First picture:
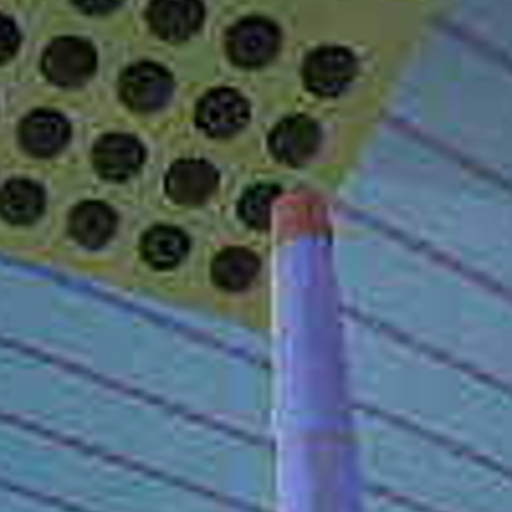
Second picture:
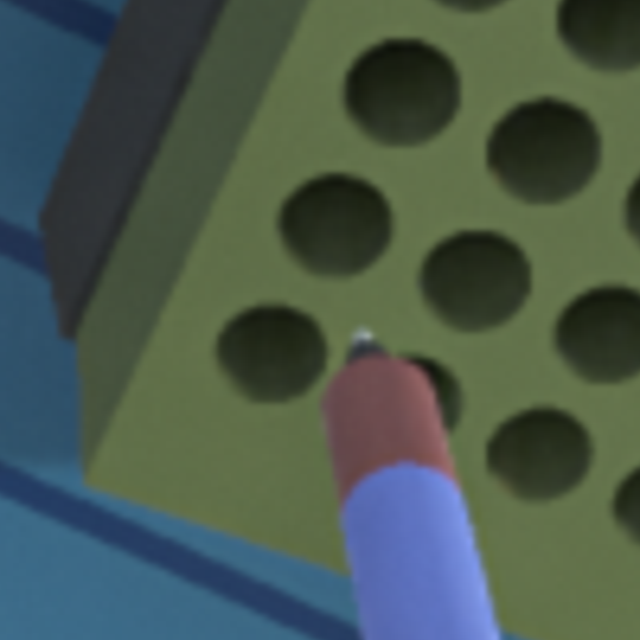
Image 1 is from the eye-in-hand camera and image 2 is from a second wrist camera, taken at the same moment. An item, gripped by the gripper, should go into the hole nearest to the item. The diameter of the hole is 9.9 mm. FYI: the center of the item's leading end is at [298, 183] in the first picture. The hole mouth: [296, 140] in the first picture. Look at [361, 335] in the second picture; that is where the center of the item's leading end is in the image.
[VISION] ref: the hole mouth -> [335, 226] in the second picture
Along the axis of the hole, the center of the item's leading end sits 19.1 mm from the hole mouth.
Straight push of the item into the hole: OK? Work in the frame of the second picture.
Yes. It's lined up and straight, so push it straight in.
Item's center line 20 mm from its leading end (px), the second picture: [391, 466]
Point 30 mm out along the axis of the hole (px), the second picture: [378, 398]
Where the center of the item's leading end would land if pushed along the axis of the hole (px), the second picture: [334, 231]
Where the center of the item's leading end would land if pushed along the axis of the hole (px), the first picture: [296, 138]
